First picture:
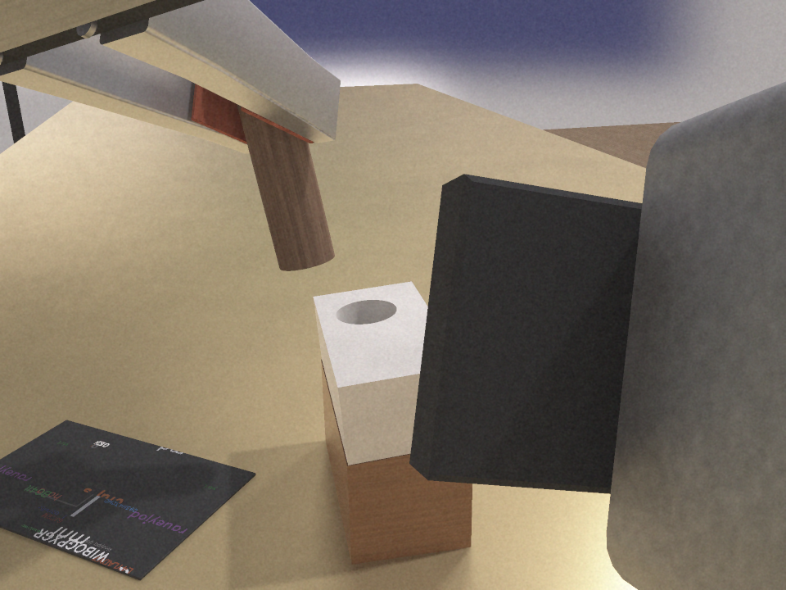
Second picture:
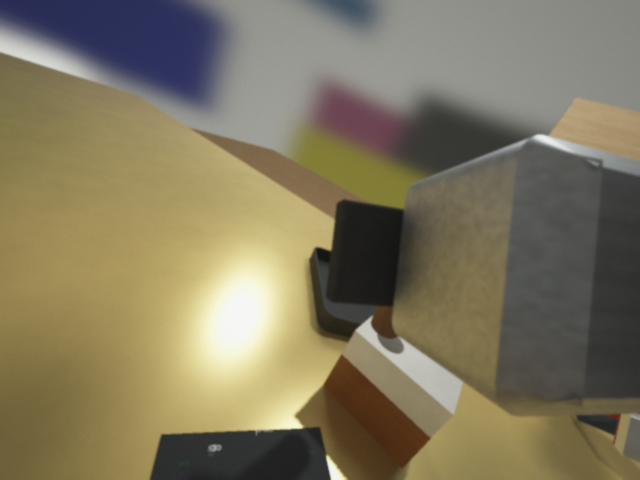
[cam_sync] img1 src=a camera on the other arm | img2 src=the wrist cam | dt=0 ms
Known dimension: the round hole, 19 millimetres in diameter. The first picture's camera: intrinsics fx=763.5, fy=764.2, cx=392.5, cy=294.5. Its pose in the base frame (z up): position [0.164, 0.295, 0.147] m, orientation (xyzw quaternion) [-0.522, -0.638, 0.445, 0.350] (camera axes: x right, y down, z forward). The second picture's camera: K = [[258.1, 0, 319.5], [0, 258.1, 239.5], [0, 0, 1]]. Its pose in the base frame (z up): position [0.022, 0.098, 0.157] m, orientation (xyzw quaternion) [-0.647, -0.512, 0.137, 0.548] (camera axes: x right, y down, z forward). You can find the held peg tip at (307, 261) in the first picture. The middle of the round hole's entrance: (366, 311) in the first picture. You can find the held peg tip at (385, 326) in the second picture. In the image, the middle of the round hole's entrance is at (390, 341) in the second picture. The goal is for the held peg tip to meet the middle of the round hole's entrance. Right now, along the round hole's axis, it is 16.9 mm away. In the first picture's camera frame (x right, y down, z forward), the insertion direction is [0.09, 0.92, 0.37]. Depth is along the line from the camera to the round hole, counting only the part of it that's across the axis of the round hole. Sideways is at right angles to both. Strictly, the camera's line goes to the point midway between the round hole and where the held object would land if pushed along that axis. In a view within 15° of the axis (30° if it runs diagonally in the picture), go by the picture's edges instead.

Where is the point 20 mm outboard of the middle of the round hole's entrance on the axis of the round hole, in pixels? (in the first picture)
(359, 250)
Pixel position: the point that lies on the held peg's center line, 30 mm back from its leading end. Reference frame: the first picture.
(283, 164)
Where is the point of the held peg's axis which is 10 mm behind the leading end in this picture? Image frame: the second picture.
(390, 314)
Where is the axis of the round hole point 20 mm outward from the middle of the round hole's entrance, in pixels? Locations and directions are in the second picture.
(405, 319)
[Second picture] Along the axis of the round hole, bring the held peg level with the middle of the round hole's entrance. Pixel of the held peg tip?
(372, 346)
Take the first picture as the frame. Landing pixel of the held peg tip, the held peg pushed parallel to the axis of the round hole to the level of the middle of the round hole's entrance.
(314, 312)
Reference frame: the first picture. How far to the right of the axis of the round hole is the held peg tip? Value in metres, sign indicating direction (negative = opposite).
-0.016
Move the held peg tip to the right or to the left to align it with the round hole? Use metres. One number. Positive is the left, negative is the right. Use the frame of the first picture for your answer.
-0.016
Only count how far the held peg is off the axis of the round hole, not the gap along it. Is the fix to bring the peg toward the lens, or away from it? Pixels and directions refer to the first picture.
Toward the lens, 5 mm.
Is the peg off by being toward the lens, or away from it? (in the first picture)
Away from the lens, 5 mm.
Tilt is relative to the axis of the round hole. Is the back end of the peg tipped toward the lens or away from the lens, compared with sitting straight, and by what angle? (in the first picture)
Away from the lens, 5°
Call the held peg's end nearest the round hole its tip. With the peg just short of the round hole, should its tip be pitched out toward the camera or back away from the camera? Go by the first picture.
Back away from the camera
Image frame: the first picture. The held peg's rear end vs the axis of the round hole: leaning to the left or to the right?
left
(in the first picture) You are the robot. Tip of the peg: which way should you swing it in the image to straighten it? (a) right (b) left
b
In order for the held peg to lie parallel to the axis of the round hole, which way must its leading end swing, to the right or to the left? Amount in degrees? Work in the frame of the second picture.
left, 6 deg
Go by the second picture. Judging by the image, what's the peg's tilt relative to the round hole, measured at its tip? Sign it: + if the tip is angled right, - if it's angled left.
6°
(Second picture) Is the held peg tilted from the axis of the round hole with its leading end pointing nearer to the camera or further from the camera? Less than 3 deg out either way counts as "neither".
further
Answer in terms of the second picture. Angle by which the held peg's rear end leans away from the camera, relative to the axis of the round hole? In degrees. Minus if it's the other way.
-5
